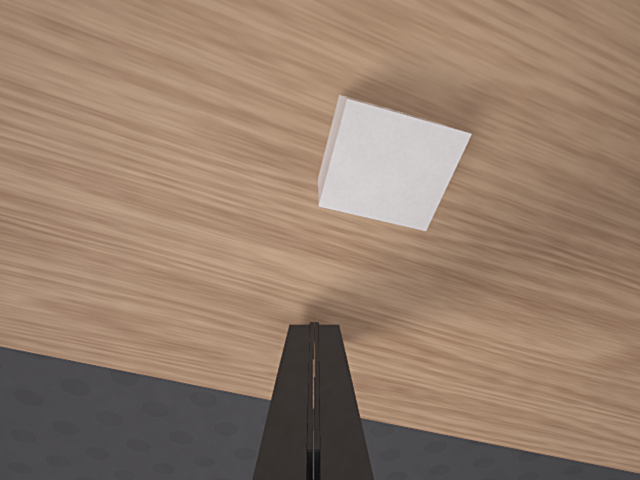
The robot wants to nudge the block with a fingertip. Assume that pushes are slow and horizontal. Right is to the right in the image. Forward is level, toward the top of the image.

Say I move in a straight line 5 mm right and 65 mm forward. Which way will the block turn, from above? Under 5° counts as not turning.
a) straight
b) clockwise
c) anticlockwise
b
